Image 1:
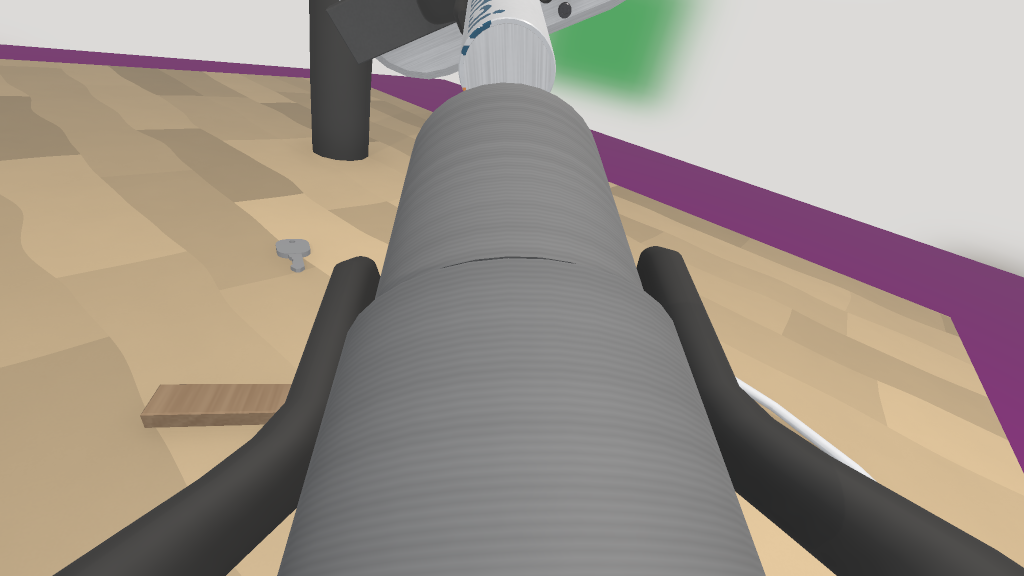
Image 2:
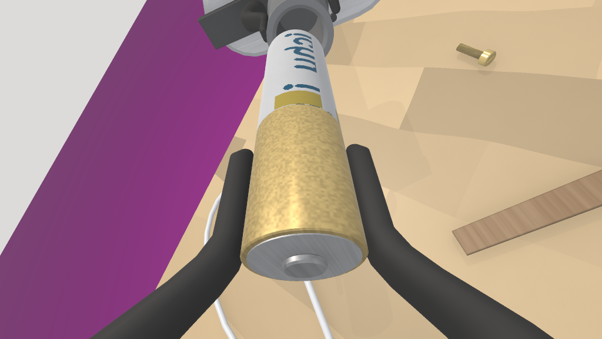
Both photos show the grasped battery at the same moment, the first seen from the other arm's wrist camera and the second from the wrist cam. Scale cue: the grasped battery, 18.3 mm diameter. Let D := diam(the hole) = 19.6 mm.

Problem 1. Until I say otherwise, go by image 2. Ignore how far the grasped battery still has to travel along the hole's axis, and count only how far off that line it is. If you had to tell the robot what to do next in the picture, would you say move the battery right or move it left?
I'd say move it right.
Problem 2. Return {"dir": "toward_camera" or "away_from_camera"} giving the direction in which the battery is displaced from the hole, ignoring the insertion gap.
{"dir": "toward_camera"}
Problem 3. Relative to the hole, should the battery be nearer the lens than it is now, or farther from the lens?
Farther
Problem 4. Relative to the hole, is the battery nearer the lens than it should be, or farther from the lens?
Nearer
